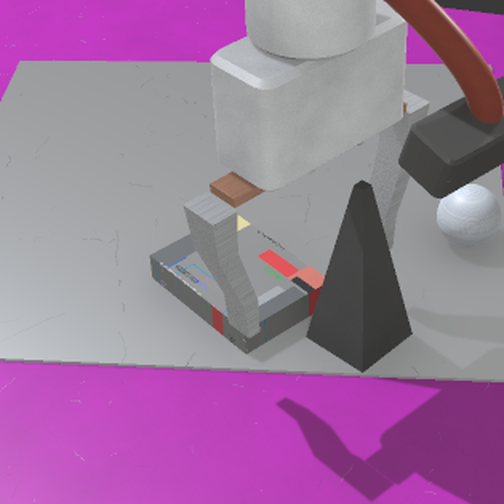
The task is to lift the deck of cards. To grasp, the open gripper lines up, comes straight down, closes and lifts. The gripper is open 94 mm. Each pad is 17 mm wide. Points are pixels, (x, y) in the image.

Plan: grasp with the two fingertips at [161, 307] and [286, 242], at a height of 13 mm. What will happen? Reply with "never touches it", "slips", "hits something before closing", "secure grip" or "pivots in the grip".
secure grip
